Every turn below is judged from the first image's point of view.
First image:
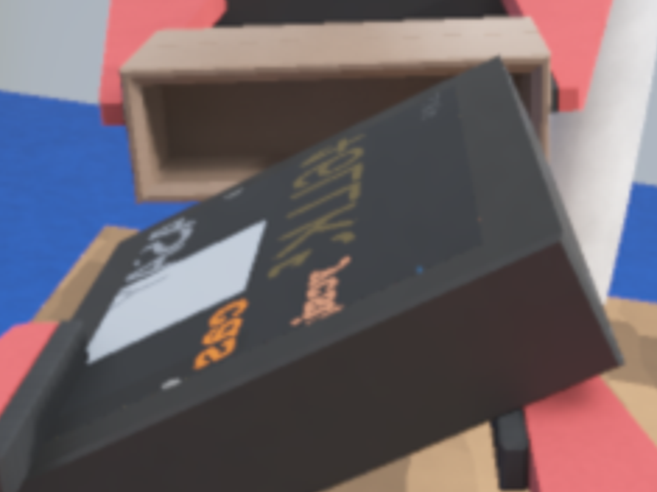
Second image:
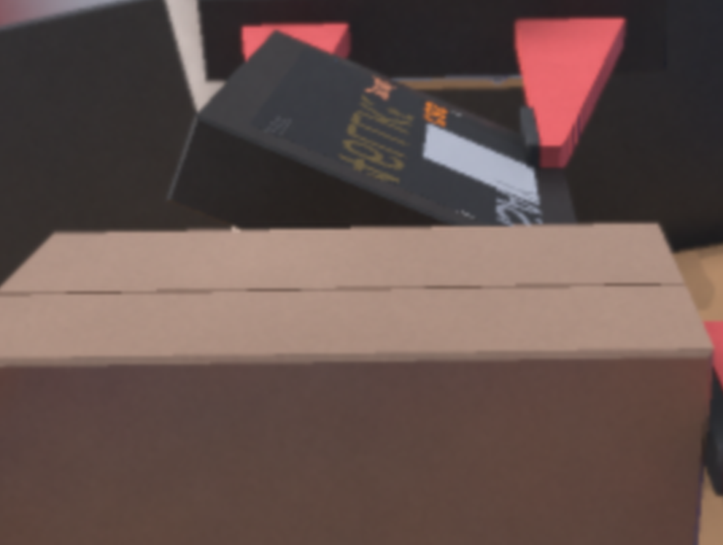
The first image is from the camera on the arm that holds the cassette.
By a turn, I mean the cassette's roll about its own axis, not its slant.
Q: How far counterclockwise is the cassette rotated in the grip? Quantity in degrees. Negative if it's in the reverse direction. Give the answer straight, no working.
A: 25

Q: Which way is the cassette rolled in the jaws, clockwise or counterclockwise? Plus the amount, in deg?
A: Counterclockwise, 25 degrees

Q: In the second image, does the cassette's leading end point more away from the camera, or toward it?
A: Toward
